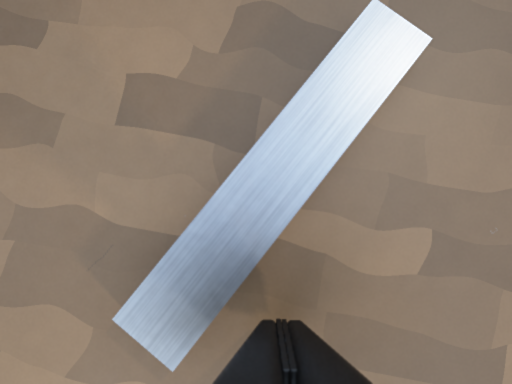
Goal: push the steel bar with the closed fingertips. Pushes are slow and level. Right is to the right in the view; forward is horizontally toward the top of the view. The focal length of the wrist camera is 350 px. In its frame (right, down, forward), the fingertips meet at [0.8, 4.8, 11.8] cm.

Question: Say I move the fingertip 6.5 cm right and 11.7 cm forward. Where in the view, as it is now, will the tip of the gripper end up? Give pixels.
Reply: [450, 13]

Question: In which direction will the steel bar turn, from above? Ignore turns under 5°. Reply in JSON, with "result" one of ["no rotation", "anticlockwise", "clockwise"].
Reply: {"result": "no rotation"}

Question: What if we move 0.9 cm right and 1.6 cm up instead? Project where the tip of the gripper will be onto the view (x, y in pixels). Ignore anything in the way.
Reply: [315, 350]
